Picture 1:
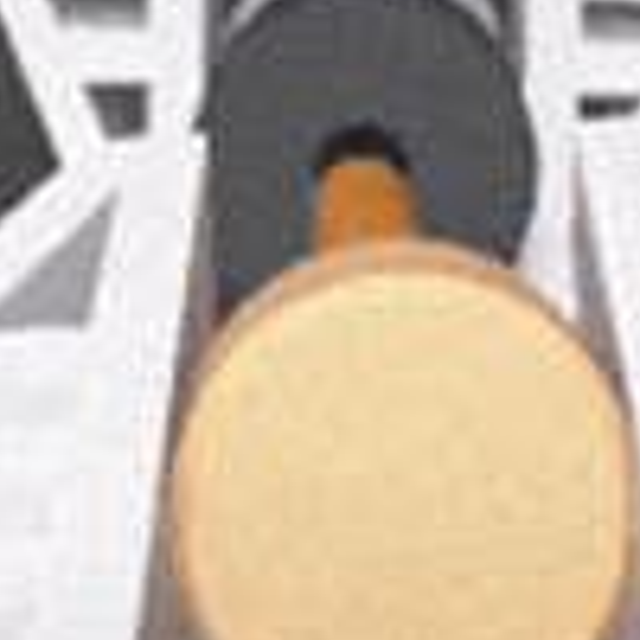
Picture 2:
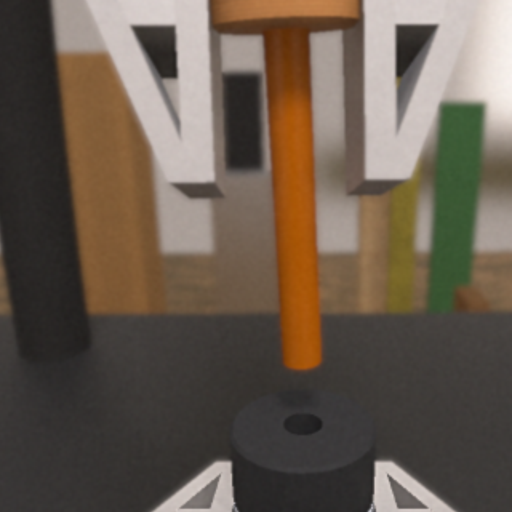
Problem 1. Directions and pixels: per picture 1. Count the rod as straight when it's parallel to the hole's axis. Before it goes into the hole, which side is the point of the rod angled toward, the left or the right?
It's angled toward the left.
